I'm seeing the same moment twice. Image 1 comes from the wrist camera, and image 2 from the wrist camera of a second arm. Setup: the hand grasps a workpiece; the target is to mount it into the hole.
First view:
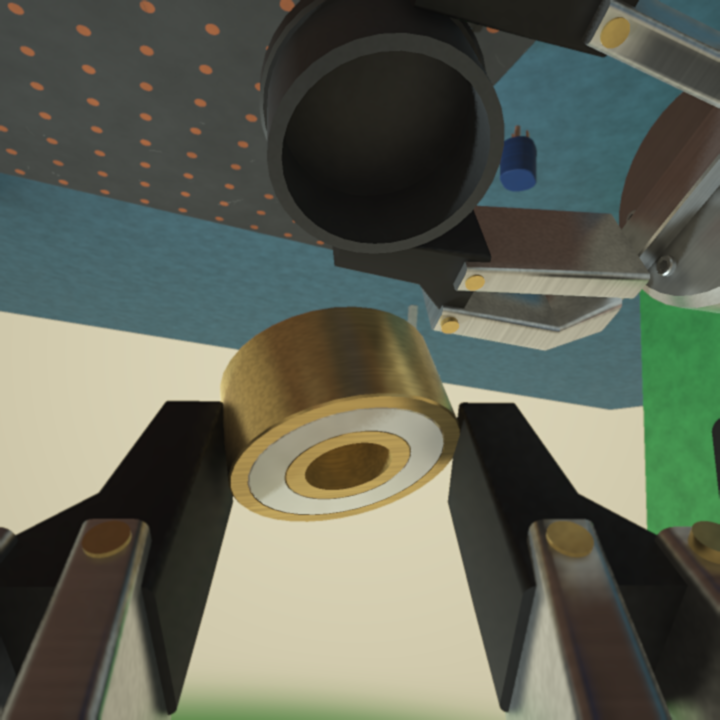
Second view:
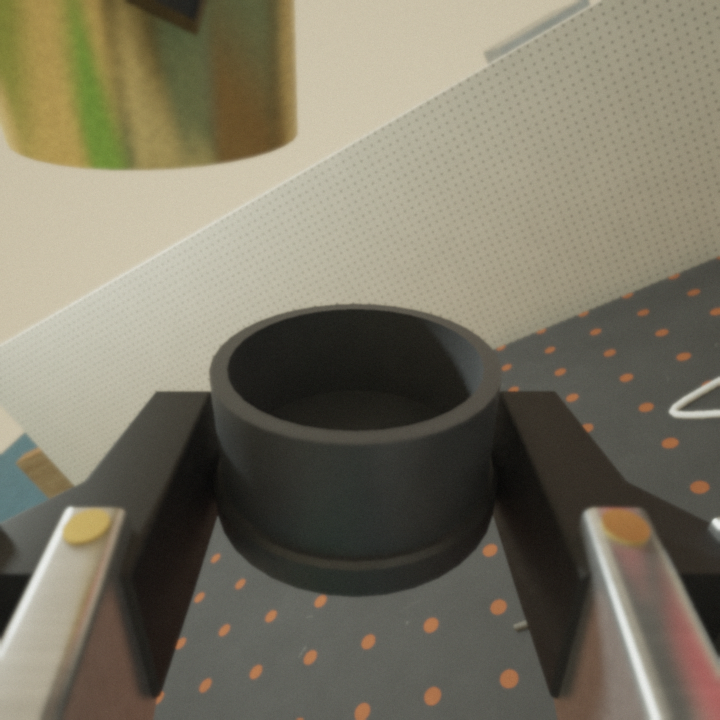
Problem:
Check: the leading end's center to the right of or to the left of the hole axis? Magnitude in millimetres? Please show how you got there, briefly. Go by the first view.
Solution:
Leading end at (327,382), hole at (386,160)
Gap along the axis ≈ 30.5 mm
Pushed straight in, it lands at (318,265)
Its miss has a component of 82.7 px to the left
Scale that way ≈ 5.22 px/mm
Offset = 82.7 / 5.22 = 15.8 mm
Answer: Left, 15.8 mm
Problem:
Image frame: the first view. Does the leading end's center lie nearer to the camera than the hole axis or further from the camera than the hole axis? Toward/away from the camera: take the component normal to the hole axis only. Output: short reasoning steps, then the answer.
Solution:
The first view: leading end at (327,382), hole at (386,160)
The second view: leading end at (161,129), hole at (355,357)
Let g be the gap along the axis, d the offset away from the first view's camera, and s the offset to the right in the first view
s ≈ -15.8 mm
In the first view it looks 32.2 mm out along the axis: 0.53 g + 0.84 d + 0.12 s = 32.2
In the second view it looks 30.2 mm out along the axis: 0.88 g - 0.17 d - 0.43 s = 30.2
Solving: g = 30.7 mm, d = 21.2 mm
Answer: Further
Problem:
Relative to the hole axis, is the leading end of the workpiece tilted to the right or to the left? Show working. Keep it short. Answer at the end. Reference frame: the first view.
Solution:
Leading end at (327,382)
10 mm back along its center line: (339,431)
If it were straight, that would be at (331,432)
The difference has a component of 8.1 px to the right
At about 6.22 px/mm, that's 8.1 / 6.22 = 1.3 mm
Its back end leans asin(1.3 / 10) = 7° that way, so its leading end points to the left
Answer: Left
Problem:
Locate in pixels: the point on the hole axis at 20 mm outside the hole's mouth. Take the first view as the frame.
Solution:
(403,231)
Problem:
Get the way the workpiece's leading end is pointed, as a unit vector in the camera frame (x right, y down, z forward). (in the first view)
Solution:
[-0.23, -0.75, 0.63]
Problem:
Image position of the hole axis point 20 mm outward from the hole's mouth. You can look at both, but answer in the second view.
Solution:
(355,221)
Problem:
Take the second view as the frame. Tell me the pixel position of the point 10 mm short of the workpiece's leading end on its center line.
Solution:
(147,43)
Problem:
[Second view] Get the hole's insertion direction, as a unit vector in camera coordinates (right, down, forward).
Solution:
[0.00, 0.89, 0.46]
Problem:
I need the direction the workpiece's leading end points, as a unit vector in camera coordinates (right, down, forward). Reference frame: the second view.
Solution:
[-0.03, 0.82, 0.57]
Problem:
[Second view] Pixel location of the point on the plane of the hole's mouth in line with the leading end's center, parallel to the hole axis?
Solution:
(192,337)
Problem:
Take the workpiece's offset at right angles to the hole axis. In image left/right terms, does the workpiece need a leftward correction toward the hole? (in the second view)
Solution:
No
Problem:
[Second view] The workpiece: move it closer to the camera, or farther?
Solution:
Closer
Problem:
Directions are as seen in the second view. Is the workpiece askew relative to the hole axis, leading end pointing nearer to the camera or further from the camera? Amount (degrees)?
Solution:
Further, 8 degrees
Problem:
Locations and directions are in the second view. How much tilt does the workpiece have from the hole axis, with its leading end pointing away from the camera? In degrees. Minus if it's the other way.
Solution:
8
